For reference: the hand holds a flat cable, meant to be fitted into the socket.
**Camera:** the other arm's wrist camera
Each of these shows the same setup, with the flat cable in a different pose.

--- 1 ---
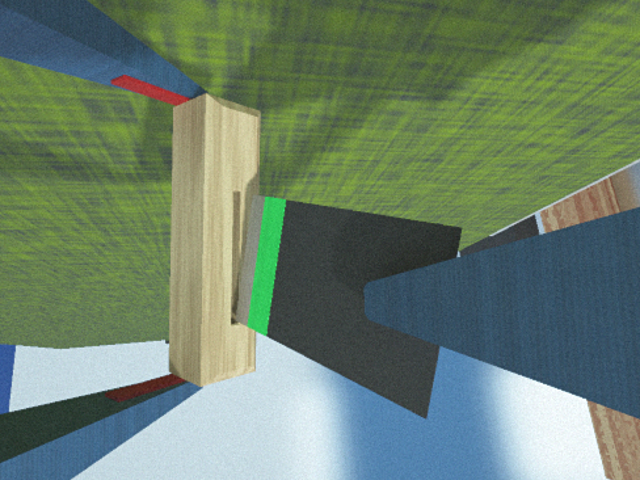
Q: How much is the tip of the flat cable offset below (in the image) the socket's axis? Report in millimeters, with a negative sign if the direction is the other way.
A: 0
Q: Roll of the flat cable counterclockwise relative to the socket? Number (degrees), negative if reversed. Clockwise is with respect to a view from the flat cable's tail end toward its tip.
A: -1
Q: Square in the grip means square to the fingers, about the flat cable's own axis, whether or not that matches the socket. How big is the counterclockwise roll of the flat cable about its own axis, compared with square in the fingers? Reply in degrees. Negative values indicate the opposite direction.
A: 0
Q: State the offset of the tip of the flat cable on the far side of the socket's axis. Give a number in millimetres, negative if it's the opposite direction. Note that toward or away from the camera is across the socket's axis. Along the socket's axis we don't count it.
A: 0
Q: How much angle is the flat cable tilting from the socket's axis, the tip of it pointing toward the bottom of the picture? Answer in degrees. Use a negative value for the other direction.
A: -9
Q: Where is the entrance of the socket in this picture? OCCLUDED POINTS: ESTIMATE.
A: (236, 257)
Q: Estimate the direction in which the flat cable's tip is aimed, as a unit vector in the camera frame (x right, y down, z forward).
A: [-0.75, -0.18, 0.64]

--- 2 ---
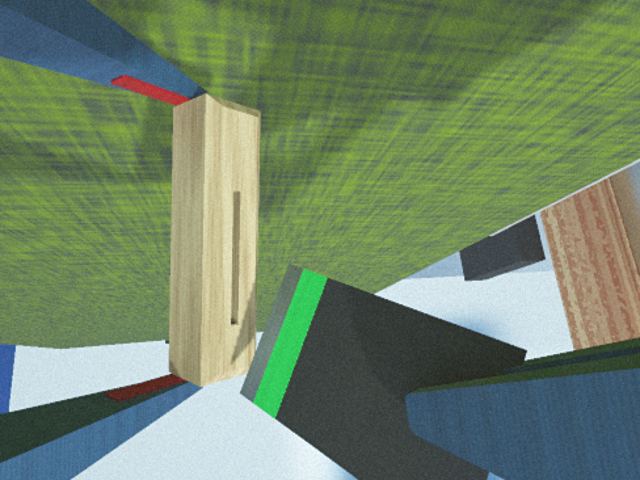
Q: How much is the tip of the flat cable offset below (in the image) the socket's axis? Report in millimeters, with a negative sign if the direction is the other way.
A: 13
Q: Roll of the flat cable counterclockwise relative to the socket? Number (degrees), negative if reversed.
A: -17
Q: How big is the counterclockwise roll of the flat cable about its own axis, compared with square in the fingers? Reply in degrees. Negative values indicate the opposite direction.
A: -18
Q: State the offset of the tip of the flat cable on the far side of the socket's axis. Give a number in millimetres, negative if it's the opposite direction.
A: 3
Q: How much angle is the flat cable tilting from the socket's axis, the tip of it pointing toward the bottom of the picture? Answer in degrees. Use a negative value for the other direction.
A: -11
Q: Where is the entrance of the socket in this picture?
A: (236, 257)
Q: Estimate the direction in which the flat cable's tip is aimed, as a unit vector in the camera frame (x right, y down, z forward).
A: [-0.76, -0.22, 0.61]

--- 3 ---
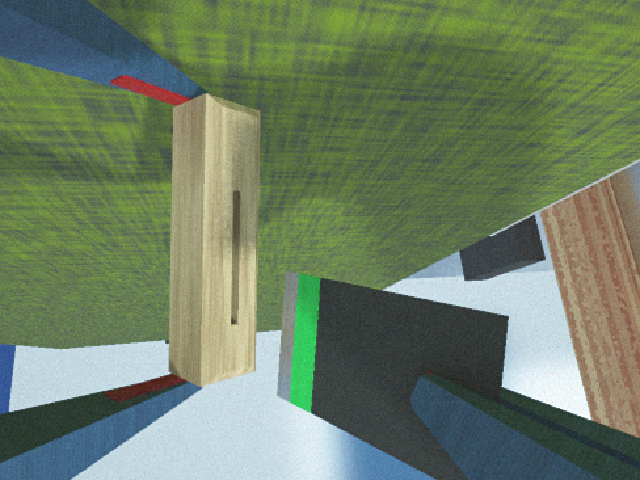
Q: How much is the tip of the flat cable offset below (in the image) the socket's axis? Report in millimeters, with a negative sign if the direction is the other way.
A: 14
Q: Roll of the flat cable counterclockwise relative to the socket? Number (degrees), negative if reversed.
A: 0
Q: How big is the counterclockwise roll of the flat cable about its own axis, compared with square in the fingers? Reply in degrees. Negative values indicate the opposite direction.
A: 0
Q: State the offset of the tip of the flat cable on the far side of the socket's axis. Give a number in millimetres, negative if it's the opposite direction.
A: 9
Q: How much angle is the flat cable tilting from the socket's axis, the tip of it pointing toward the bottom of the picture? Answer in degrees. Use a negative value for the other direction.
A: -4
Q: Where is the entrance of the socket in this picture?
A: (236, 257)
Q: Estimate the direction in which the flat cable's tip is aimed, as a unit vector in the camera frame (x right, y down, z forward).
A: [-0.75, -0.09, 0.66]

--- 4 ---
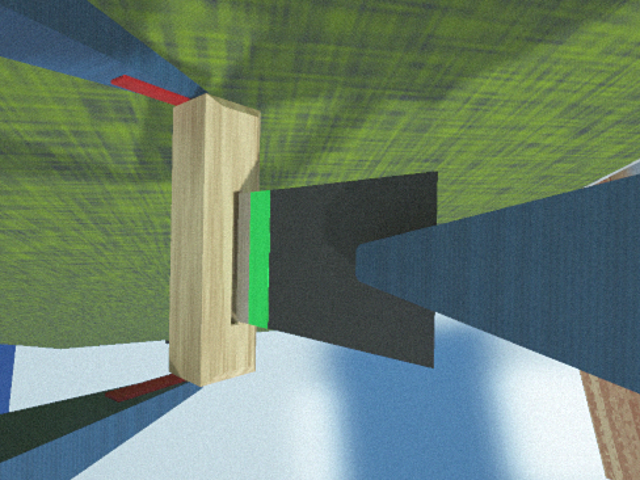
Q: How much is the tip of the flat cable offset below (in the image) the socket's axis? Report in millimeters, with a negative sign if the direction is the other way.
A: 0
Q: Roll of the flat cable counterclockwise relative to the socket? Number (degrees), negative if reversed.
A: 0
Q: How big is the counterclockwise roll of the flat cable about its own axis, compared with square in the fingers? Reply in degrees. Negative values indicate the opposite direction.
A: 0
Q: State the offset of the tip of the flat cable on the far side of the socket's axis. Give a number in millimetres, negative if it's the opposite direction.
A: 0
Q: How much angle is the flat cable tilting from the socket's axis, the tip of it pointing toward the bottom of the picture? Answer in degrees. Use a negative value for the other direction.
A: 0
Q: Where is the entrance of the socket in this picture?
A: (236, 257)
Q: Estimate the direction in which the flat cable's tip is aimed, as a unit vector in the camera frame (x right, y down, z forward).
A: [-0.76, -0.02, 0.65]

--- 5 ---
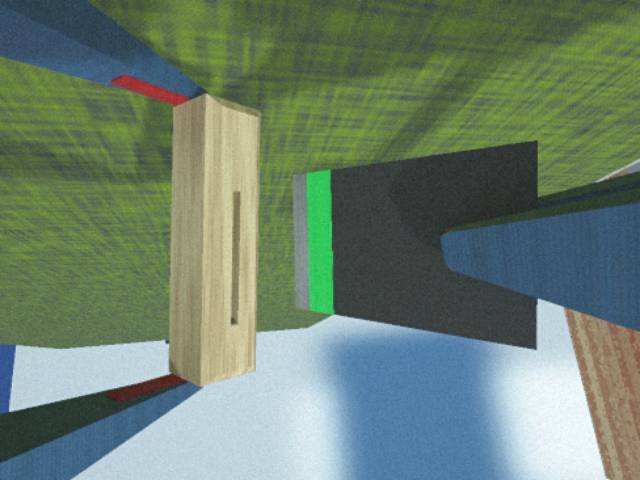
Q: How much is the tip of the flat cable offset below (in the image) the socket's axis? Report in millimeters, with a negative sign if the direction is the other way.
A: -4
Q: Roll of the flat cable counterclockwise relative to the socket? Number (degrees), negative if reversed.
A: 4
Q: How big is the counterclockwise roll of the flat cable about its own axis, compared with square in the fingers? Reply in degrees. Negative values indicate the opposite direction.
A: -17
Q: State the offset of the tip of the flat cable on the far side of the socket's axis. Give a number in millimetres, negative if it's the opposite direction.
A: 5
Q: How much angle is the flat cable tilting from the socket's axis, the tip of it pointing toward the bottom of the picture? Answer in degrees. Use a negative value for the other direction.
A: 0
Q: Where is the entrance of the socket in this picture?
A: (236, 257)
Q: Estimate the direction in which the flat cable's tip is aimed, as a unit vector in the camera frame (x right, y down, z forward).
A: [-0.76, -0.02, 0.65]

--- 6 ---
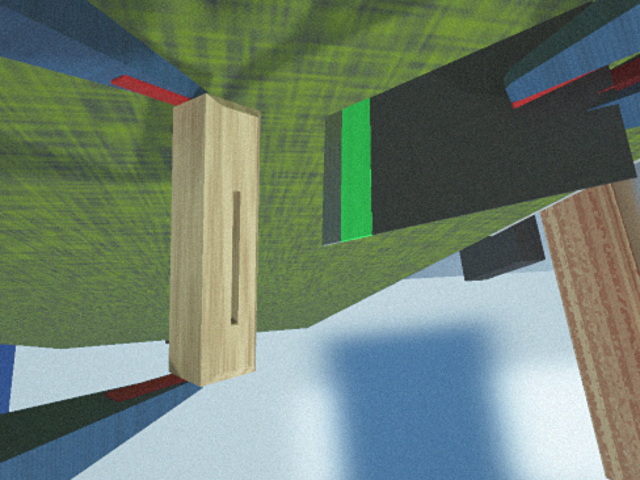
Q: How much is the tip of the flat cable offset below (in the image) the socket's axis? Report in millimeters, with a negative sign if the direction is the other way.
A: -15
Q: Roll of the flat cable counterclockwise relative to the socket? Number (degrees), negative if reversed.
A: -15
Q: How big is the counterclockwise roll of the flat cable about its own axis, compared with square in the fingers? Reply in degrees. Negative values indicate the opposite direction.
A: 31
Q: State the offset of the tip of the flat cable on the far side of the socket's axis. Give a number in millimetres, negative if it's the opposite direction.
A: 6
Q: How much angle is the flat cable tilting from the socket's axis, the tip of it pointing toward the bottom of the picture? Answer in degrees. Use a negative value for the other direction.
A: 10
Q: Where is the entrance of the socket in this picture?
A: (236, 257)
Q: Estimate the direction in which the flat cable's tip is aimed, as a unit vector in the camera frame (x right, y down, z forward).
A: [-0.82, 0.17, 0.55]

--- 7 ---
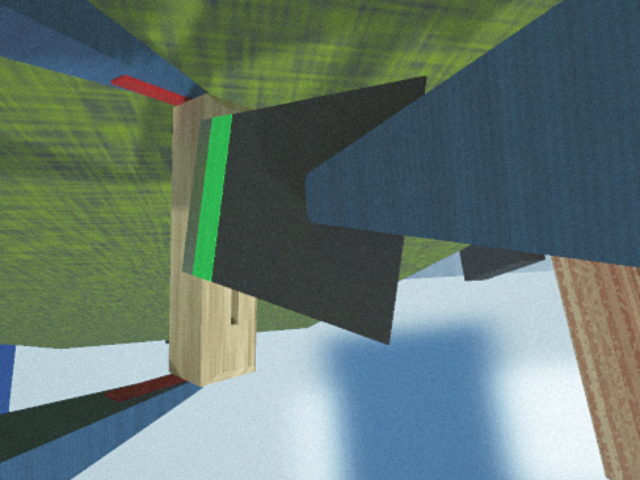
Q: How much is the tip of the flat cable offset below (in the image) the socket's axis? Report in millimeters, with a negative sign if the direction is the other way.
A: -12
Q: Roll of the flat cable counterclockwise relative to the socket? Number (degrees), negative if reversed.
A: -3
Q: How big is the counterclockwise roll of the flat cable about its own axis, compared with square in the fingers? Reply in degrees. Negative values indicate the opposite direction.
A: -6
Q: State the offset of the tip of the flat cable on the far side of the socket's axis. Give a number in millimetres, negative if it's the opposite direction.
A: -13
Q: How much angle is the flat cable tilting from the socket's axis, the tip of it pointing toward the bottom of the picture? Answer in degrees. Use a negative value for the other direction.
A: -6
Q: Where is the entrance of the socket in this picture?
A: (236, 257)
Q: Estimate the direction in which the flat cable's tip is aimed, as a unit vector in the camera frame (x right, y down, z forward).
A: [-0.72, -0.12, 0.68]

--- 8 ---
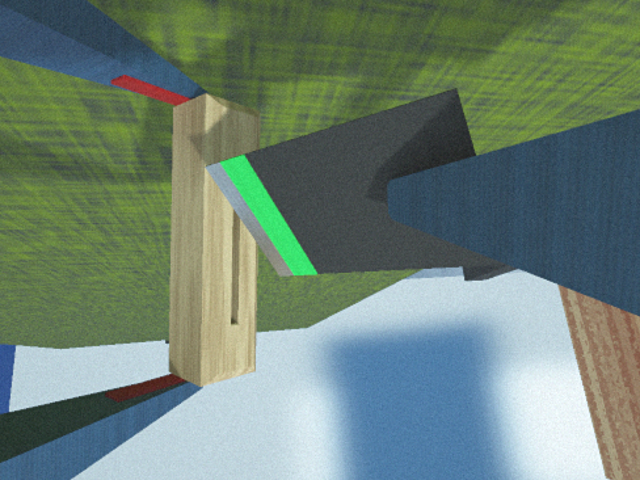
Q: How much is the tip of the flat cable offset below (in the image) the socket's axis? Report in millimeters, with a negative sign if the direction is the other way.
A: -6
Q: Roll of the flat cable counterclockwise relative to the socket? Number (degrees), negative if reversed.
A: 41
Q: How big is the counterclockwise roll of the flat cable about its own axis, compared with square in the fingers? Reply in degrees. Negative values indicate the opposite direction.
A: 30
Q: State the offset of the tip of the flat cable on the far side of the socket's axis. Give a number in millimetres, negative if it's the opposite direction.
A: -3
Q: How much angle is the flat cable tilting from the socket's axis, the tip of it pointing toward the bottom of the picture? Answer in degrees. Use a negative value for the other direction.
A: 6
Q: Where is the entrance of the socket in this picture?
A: (236, 257)
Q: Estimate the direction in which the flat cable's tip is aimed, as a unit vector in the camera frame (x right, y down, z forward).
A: [-0.81, 0.08, 0.57]
